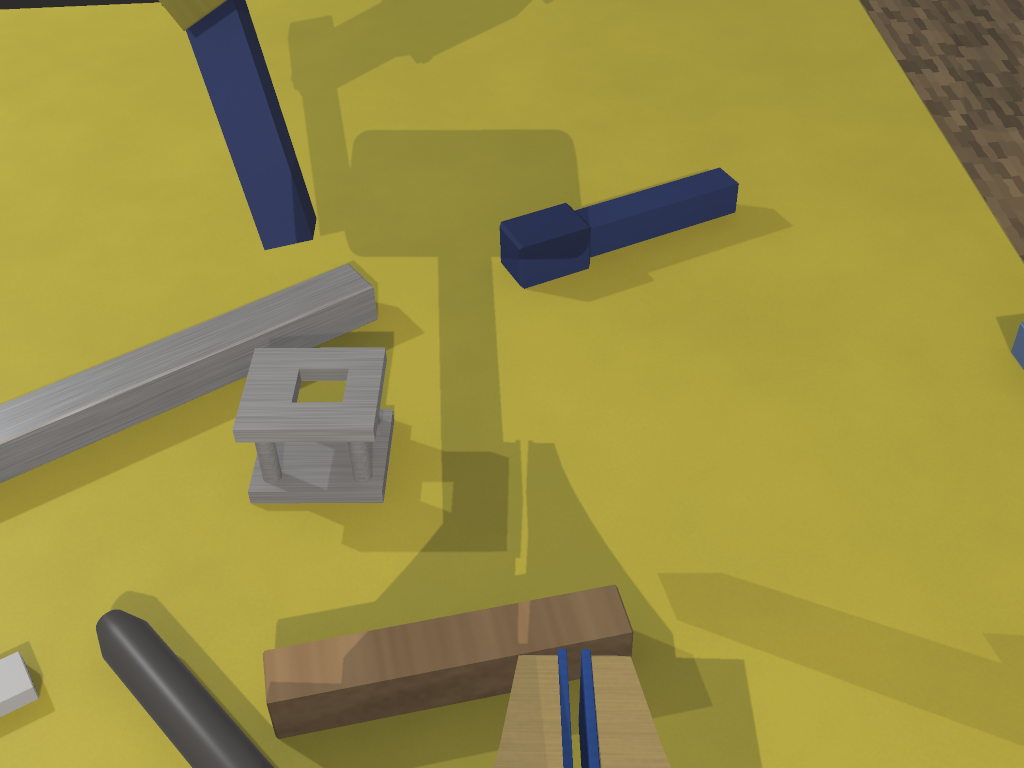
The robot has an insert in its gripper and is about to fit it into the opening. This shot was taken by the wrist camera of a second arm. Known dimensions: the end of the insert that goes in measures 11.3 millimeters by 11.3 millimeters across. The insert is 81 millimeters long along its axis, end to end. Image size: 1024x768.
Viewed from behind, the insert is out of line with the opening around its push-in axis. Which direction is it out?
Counterclockwise
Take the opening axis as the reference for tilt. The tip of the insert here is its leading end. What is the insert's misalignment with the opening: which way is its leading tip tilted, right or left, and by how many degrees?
Right, 8 degrees
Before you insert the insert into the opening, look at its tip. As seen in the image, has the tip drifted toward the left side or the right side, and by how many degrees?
The right side, 8 degrees
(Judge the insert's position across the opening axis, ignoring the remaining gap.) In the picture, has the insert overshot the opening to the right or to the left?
It has overshot to the left.
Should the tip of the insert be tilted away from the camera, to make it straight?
Yes
